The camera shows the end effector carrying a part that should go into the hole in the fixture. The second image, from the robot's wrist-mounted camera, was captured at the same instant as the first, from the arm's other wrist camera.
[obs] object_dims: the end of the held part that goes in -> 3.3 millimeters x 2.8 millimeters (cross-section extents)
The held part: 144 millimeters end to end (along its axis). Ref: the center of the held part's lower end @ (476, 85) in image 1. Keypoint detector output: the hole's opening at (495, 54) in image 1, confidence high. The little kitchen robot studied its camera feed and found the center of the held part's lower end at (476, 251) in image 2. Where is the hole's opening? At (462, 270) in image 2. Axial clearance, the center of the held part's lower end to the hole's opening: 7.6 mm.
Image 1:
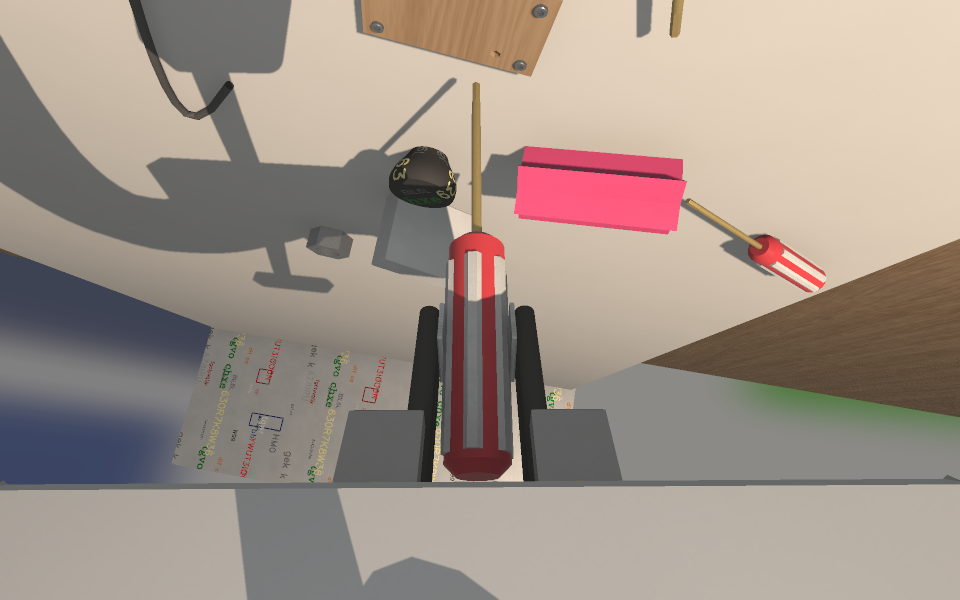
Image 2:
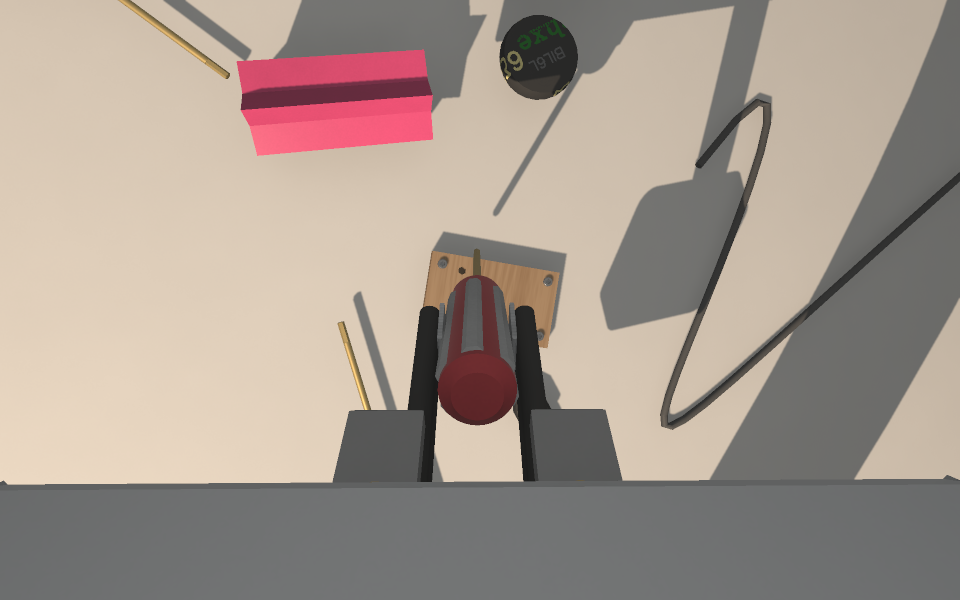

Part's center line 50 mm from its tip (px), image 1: (476, 185)
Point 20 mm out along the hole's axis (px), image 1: (486, 101)
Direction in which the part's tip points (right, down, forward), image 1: [-0.01, -0.87, 0.49]
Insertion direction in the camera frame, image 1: [0.17, -0.96, 0.23]
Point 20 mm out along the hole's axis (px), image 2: (468, 269)
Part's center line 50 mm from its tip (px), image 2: (476, 279)
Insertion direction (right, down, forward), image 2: [-0.18, -0.03, 0.98]
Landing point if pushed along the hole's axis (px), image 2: (474, 252)
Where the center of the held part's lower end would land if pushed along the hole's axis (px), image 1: (479, 67)
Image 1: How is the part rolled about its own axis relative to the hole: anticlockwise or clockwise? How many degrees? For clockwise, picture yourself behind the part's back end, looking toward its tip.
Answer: Can't tell exactly from this view: somewhere between 12 degrees clockwise and 23 degrees anticlockwise. I'd look again from closer, or from another side.
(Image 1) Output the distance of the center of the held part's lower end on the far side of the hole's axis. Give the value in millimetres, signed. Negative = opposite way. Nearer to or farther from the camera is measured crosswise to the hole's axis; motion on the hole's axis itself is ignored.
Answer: 9.4
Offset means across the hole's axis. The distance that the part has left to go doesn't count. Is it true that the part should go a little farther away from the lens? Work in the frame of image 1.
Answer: No
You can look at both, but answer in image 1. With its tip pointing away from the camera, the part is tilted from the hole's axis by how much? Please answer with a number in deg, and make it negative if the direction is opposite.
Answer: 17
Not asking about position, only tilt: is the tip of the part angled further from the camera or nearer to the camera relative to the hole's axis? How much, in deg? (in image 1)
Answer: Further, 17 degrees
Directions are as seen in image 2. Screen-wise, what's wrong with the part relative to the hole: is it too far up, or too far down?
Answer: It's too far up on the screen.
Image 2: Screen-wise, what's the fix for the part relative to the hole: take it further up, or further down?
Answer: Take it further down on the screen.
